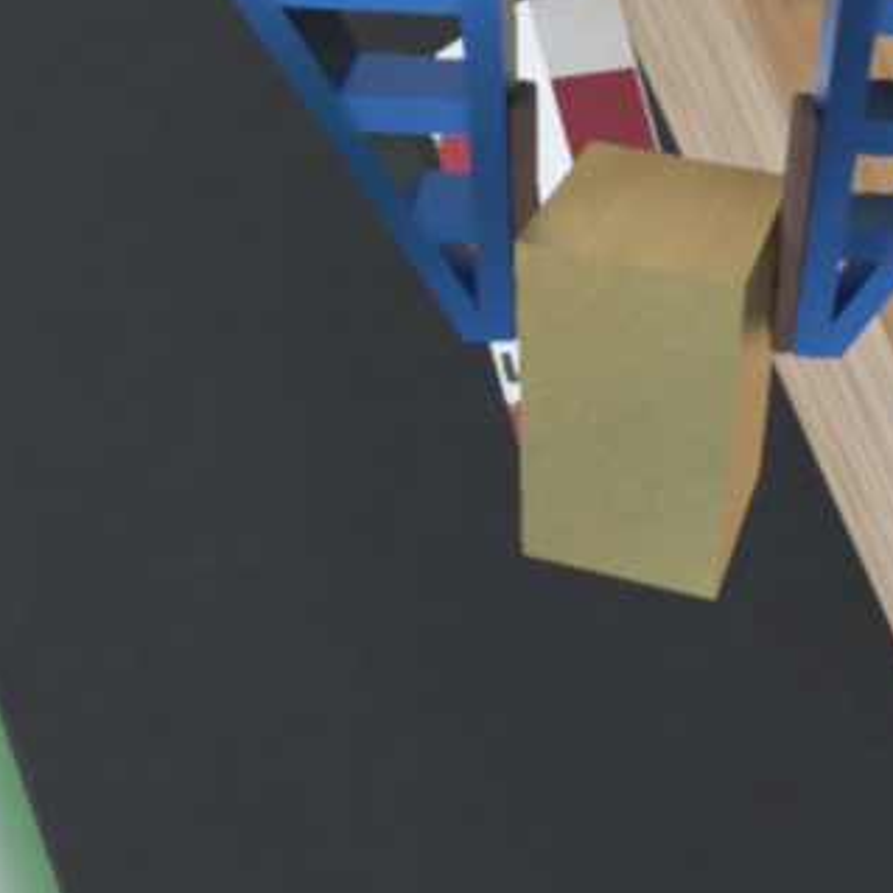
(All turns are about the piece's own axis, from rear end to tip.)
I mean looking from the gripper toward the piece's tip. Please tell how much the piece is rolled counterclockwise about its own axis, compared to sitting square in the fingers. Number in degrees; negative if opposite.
-15
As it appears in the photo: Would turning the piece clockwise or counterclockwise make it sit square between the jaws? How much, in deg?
Counterclockwise, 15°
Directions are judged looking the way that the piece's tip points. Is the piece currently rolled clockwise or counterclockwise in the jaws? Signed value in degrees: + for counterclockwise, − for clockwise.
-15
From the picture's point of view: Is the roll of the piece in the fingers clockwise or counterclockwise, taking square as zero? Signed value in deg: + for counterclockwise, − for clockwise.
-15
